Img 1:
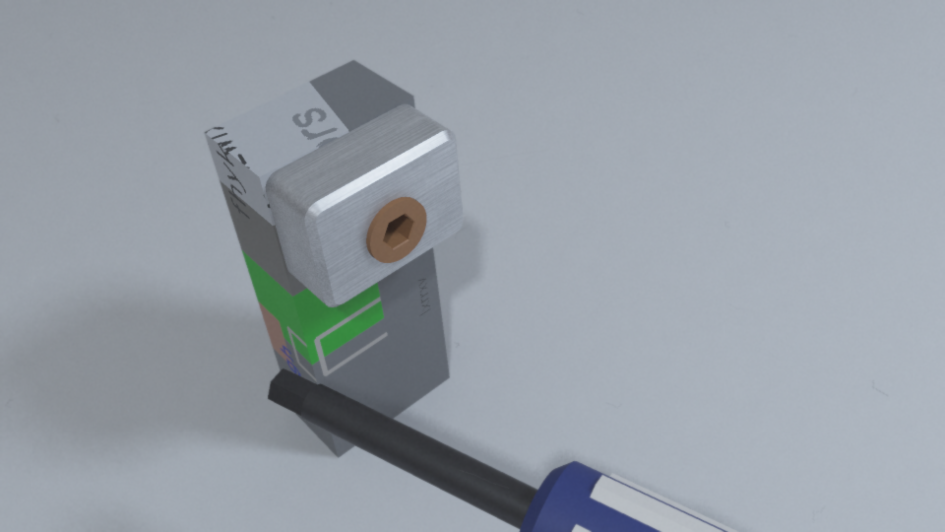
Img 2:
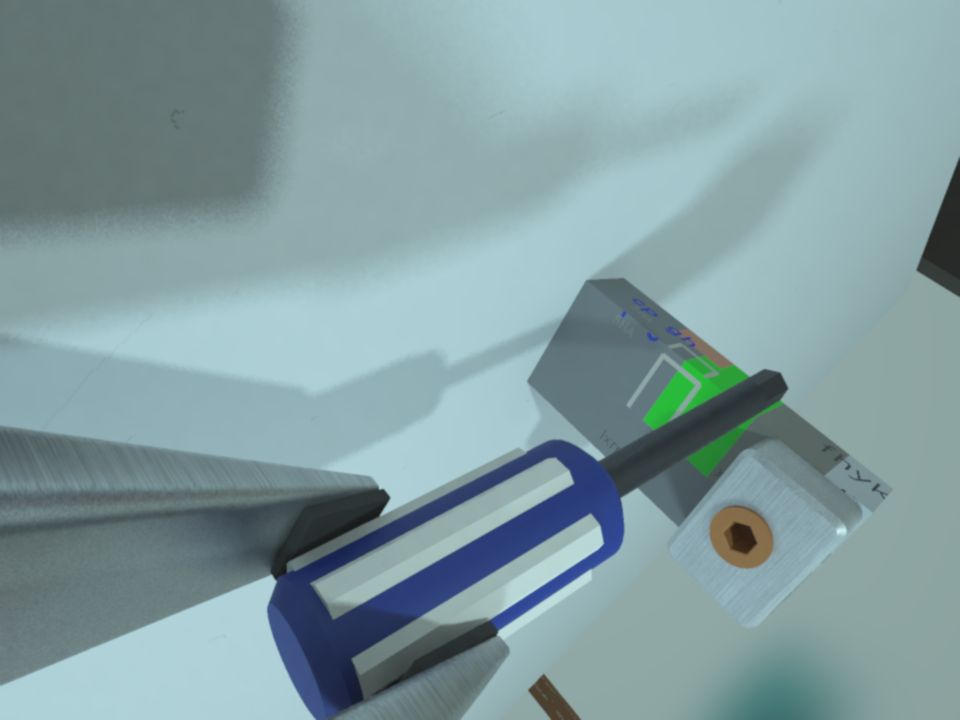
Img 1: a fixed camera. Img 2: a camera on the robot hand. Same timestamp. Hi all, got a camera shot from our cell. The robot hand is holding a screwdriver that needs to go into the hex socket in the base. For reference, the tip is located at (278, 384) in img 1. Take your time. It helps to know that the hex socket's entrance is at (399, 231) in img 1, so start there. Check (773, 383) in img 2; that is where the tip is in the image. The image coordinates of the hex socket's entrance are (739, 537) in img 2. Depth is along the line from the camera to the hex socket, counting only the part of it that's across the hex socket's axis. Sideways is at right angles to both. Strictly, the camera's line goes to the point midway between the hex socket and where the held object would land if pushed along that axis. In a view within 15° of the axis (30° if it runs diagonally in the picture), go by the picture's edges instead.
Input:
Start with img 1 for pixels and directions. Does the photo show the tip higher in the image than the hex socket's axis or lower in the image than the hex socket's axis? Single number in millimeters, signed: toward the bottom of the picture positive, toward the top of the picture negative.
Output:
44.9
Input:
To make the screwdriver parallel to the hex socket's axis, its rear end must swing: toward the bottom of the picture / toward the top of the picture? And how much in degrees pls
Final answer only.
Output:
15° down
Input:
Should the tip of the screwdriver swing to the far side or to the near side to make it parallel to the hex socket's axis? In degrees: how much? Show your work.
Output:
If it were straight, the screwdriver would be seen about 51° from end-on
It's seen about 61° from end-on
Its rear end leans 61 - 51 = 10° to the far side, so its tip points to the near side
Answer: 10° to the far side
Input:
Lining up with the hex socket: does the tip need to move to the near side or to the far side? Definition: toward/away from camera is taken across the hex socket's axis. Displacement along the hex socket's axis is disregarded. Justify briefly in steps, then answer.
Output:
Img 1: tip at (278, 384), hex socket at (399, 231)
Img 2: tip at (773, 383), hex socket at (739, 537)
Let g be the gap along the axis, d the offset away from img 1's camera, and s the offset downward in img 1
s ≈ 44.9 mm
In img 1 it looks -1.1 mm out along the axis: 0.77 g + 0.64 d - 0.09 s = -1.1
In img 2 it looks -23.0 mm across the axis (down is positive): -0.85 d - 0.53 s = -23.0
Solving: g = 4.6 mm, d = -0.9 mm
Answer: far side
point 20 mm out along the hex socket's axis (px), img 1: (453, 272)
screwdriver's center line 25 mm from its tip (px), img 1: (368, 429)
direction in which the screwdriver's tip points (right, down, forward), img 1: [-0.87, -0.34, 0.37]
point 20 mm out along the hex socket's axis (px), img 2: (709, 561)
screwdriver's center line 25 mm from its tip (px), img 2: (712, 419)
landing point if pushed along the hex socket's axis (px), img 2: (779, 381)
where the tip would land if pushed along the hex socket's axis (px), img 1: (268, 374)
